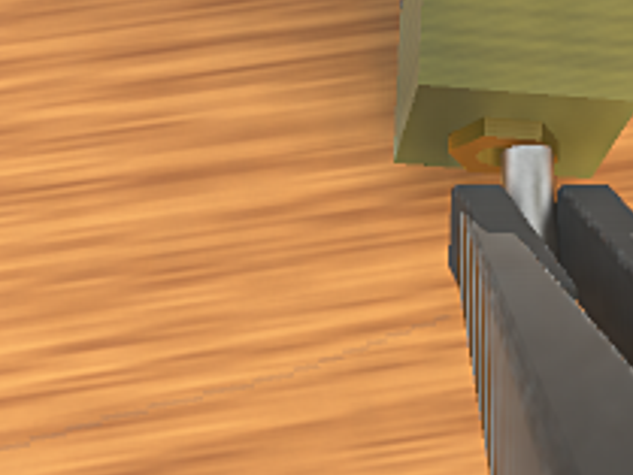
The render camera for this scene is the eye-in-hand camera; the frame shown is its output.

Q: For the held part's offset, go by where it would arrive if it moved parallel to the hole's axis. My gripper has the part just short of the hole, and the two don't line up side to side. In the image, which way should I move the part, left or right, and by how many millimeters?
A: Left, 3 mm

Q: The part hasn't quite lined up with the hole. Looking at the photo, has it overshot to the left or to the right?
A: It has overshot to the right.

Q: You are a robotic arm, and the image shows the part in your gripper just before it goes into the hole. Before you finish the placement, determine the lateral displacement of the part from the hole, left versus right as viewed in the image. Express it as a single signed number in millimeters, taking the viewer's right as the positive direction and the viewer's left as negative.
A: +3 mm

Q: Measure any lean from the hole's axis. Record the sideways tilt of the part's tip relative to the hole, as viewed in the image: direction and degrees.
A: Left, 4.1°

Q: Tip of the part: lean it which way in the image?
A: Right

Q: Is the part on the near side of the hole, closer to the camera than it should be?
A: Yes

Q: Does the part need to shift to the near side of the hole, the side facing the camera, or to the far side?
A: far

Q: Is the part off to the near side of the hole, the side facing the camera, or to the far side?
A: near
